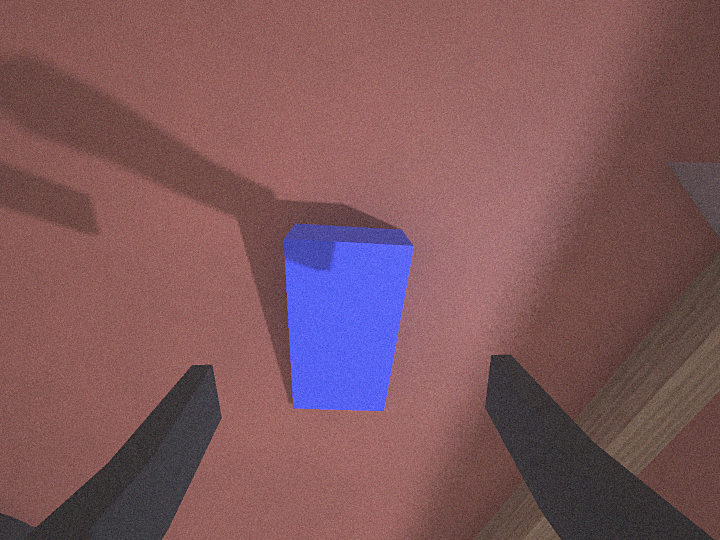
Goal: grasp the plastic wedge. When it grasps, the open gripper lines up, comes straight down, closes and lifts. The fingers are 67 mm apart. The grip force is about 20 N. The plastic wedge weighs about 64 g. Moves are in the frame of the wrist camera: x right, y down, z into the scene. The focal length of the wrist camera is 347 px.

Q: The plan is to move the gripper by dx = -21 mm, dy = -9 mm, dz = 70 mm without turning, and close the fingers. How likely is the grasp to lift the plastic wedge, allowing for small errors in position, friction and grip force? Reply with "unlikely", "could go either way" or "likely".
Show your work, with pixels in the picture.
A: Open fingertips: [234, 316] and [383, 311]
Their height above the table: 7 mm
Way in: a finger hits the plastic wedge at [398, 308].
Answer: unlikely

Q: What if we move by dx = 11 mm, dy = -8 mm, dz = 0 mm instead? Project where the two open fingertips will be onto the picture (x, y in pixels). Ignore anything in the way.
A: [260, 359] and [530, 349]
